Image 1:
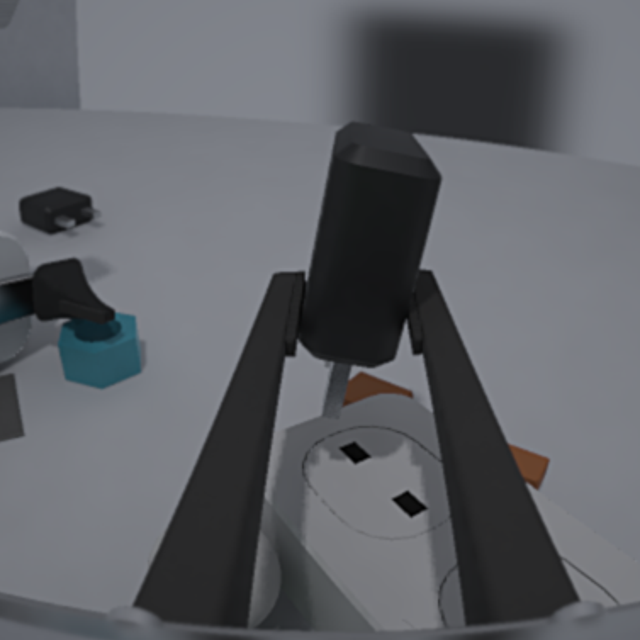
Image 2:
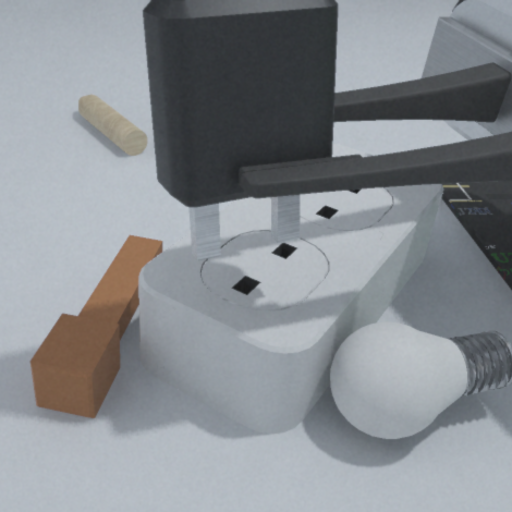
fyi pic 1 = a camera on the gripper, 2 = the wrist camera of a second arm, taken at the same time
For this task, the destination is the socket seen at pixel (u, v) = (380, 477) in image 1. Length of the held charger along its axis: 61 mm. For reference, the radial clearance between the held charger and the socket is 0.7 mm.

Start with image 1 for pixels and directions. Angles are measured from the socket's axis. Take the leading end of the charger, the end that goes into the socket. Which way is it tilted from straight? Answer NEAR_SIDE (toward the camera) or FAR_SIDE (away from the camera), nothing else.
NEAR_SIDE

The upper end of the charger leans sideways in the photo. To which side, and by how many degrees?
Right, 9°

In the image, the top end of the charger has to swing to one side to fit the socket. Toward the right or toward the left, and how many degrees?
Toward the left, 9°

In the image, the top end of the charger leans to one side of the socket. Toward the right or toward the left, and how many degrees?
Toward the right, 9°

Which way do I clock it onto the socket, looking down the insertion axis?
Counterclockwise

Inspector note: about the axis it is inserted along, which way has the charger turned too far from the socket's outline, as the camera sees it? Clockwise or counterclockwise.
clockwise

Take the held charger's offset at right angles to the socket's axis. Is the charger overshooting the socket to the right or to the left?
left

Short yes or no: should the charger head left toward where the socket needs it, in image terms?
No

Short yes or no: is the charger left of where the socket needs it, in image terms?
Yes

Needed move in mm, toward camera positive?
12.7 mm

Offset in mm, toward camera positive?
-12.7 mm

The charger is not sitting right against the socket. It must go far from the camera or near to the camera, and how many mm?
Near to the camera, by 12.7 mm.
